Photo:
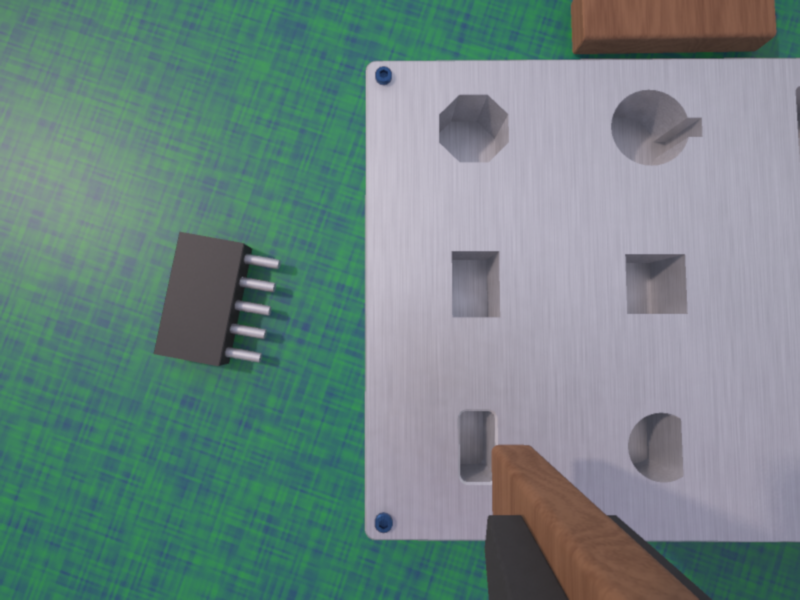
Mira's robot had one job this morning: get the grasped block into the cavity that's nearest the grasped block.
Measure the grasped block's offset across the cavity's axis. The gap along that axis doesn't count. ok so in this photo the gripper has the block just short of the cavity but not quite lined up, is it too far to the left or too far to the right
too far to the right
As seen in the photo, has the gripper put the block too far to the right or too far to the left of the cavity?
It has put it too far to the right.
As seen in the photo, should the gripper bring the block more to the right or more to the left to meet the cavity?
It should bring it more to the left.
